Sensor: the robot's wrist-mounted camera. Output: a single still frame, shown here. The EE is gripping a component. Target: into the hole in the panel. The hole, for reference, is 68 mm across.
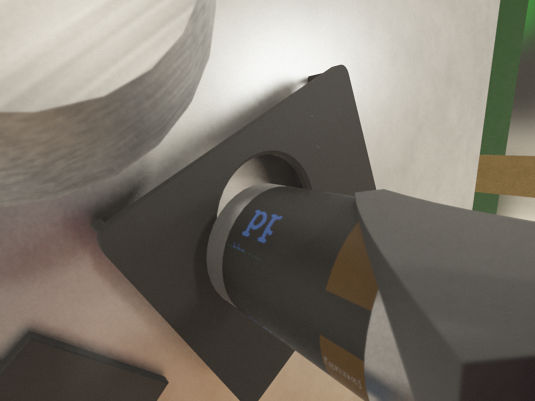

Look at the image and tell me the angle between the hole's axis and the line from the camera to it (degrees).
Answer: 44
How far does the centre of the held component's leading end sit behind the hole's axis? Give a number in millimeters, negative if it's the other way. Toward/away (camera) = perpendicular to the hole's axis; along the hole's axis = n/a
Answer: -14
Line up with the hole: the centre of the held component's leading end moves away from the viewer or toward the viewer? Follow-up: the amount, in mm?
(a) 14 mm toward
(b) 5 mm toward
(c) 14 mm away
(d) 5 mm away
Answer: c
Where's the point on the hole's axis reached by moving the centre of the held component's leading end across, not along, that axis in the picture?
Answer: [287, 219]
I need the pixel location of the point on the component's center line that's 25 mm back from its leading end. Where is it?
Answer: [296, 258]
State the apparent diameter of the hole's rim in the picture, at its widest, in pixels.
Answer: 122
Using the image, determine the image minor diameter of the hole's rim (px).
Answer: 89
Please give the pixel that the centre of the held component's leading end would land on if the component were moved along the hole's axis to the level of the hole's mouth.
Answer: [243, 237]
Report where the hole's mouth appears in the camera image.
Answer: [271, 215]
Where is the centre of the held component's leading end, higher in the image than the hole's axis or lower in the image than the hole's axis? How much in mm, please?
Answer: 16 mm lower
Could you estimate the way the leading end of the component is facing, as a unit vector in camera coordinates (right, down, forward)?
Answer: [-0.66, -0.14, 0.74]
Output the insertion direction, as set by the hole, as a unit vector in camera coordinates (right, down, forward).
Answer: [-0.66, -0.14, 0.74]
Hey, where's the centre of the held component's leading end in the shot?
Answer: [259, 243]
